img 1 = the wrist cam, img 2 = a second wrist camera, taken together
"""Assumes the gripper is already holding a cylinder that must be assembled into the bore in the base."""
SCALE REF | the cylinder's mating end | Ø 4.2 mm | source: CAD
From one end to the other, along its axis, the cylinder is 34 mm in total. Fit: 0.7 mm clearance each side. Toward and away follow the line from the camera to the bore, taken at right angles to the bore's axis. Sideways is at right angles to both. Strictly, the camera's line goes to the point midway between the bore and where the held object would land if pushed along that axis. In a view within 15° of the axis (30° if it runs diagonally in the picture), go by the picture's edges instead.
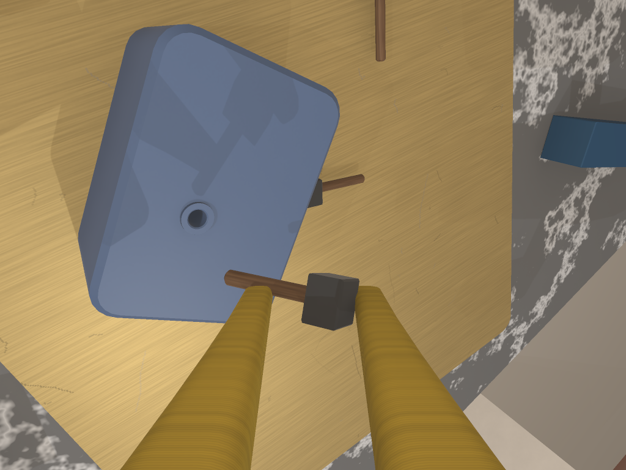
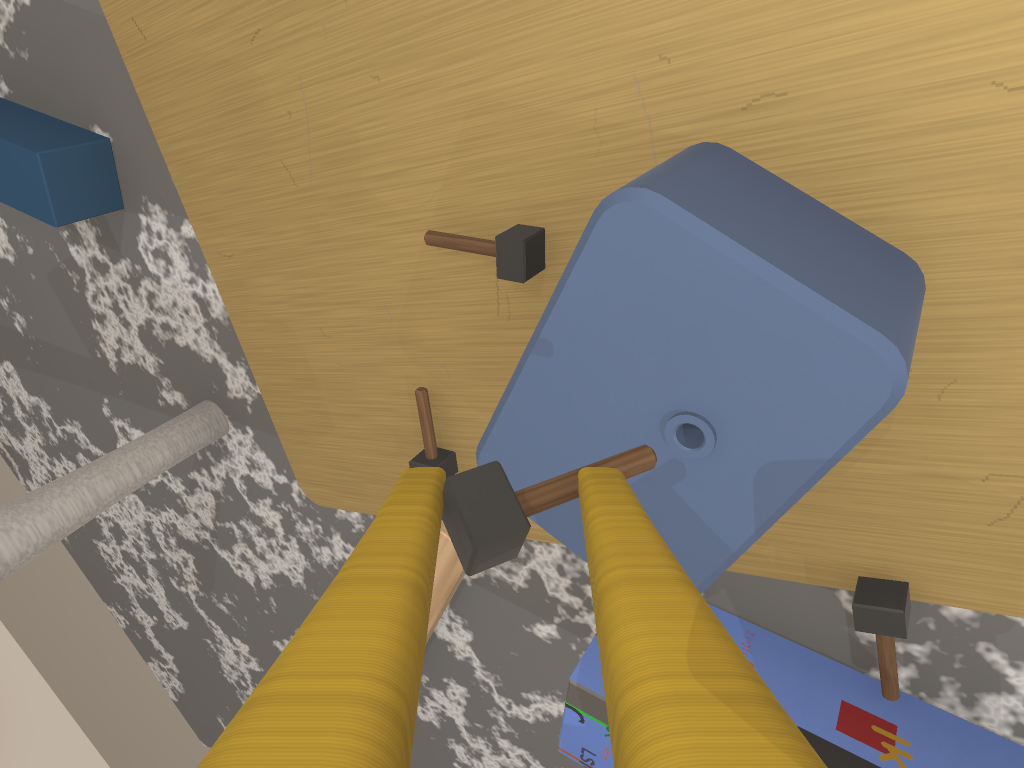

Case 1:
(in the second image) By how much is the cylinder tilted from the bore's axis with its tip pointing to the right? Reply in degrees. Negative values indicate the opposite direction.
30
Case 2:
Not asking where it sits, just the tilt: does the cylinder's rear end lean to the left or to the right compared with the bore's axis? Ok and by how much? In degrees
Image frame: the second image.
Left, 30°
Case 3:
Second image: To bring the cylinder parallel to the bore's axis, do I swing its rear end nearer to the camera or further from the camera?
Nearer
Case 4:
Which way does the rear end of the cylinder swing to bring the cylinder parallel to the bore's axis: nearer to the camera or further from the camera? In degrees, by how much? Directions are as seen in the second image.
Nearer, 16°
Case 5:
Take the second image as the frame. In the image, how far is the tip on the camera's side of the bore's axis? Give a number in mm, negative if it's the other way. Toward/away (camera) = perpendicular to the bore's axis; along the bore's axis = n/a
8.2
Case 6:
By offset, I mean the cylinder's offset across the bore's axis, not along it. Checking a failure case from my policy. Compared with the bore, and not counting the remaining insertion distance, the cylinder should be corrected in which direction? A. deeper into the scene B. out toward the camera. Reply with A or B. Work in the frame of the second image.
A
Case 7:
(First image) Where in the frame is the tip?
[227, 277]
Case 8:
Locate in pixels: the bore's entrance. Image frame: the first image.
[198, 219]
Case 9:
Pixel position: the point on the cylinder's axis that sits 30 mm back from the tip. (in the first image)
[331, 300]
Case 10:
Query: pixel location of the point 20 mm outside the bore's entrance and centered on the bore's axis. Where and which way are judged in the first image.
[221, 245]
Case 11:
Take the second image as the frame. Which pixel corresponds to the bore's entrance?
[689, 437]
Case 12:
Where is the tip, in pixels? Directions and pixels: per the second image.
[651, 455]
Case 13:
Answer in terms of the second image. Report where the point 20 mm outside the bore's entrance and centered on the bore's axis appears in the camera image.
[651, 496]
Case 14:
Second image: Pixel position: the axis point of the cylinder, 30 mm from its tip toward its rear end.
[482, 519]
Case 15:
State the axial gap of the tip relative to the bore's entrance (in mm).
21.1 mm
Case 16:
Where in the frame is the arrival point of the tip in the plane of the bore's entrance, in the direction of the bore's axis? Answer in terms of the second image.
[692, 396]
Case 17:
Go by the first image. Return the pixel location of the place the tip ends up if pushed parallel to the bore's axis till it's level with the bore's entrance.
[203, 246]
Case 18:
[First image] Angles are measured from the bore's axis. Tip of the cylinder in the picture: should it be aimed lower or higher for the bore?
higher
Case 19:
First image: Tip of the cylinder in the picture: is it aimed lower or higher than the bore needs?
lower
